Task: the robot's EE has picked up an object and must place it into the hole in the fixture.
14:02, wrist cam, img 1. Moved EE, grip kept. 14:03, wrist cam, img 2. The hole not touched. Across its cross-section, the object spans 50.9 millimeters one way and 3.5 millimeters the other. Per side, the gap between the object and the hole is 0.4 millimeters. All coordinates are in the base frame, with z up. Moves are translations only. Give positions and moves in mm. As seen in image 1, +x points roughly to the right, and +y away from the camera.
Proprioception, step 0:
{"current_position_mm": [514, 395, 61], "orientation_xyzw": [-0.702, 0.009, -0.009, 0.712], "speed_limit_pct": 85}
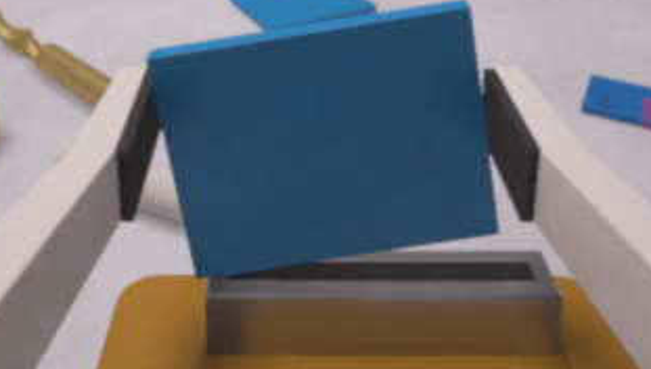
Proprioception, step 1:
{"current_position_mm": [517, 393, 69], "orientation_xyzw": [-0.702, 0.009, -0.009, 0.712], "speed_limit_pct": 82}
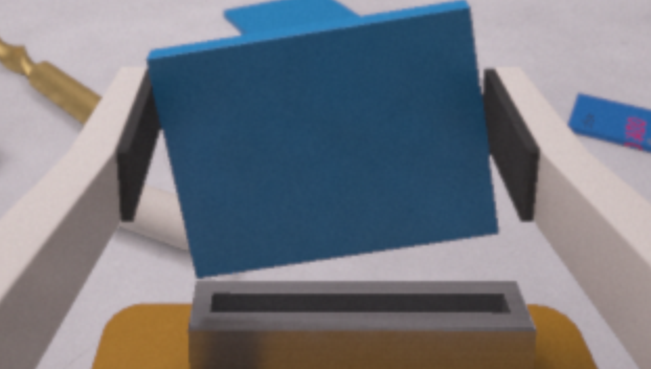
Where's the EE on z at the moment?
69
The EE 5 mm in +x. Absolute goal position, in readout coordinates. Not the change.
[522, 393, 69]
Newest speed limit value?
82%
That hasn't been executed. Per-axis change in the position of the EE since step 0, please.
[3, -2, 8]
